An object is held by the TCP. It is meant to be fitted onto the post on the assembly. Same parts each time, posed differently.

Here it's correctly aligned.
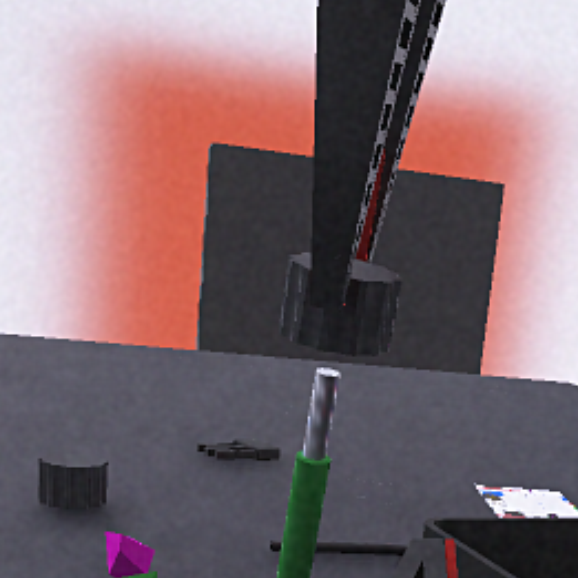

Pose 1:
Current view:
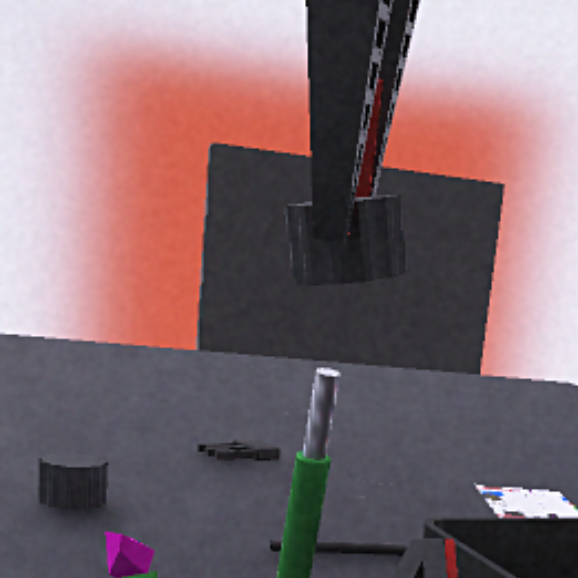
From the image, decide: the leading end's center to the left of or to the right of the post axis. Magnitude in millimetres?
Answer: right, 1.6 mm

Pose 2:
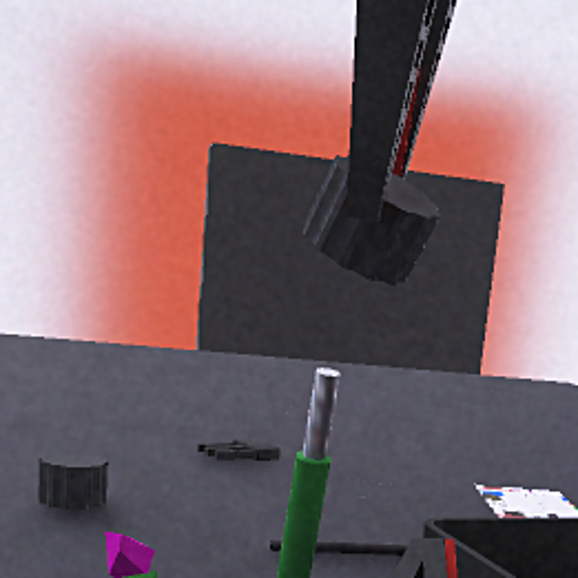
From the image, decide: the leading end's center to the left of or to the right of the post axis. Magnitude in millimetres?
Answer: right, 1.8 mm

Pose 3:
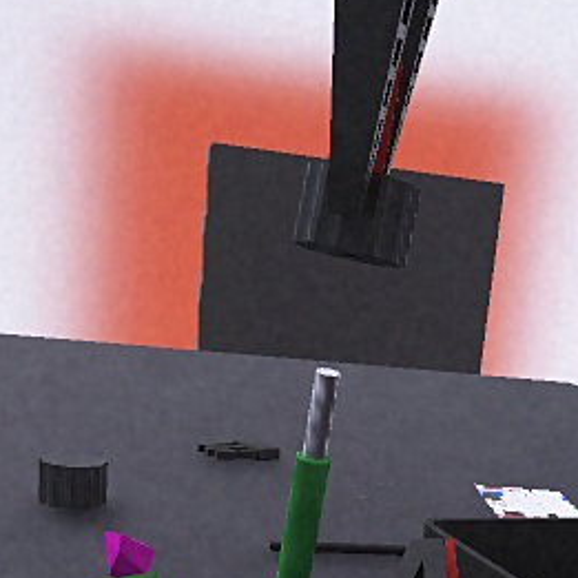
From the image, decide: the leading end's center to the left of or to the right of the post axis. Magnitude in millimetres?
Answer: right, 0.1 mm

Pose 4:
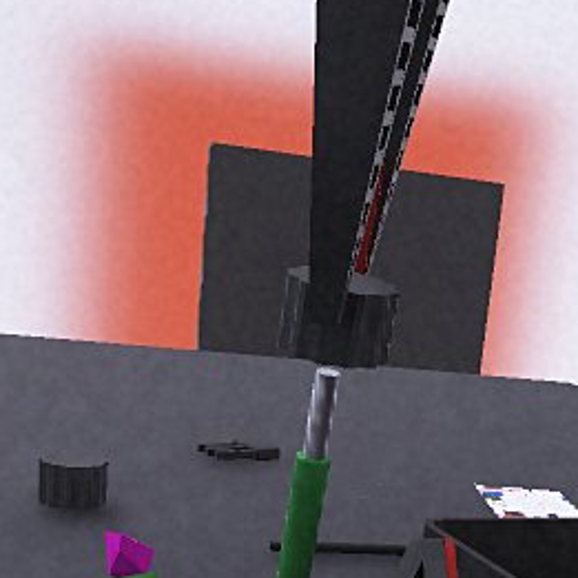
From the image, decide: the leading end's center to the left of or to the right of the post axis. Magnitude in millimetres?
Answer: 0.0 mm

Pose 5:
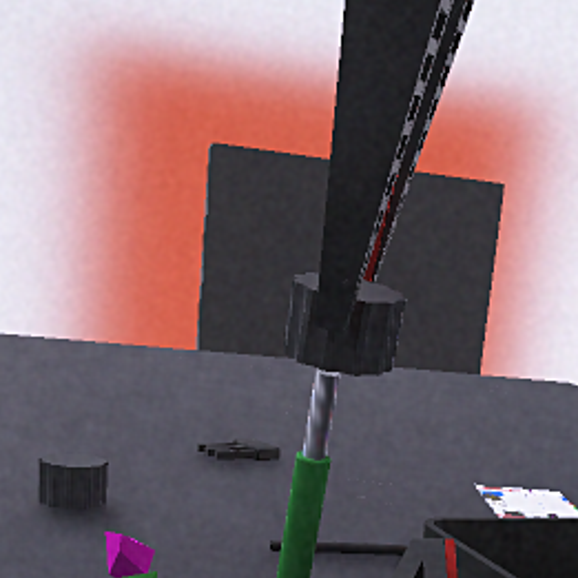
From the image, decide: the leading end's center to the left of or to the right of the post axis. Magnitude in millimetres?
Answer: right, 2.0 mm

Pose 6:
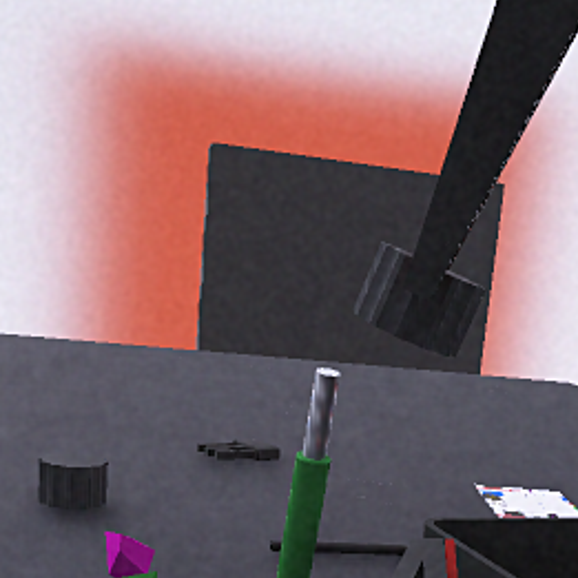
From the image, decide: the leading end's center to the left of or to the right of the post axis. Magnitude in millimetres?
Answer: right, 19.3 mm

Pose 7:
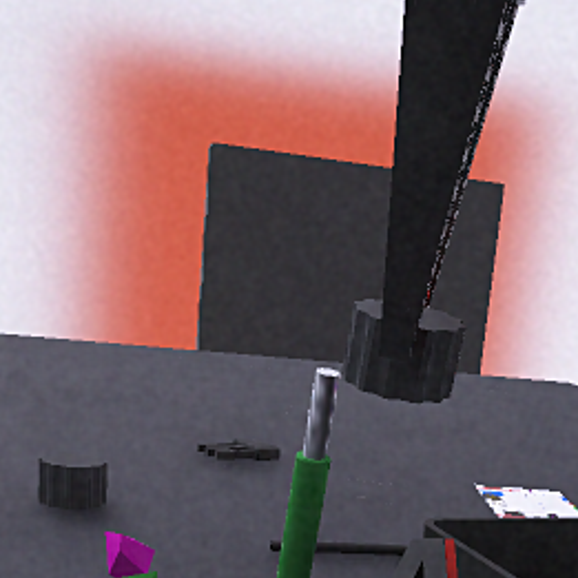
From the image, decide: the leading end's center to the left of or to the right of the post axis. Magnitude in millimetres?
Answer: right, 19.7 mm
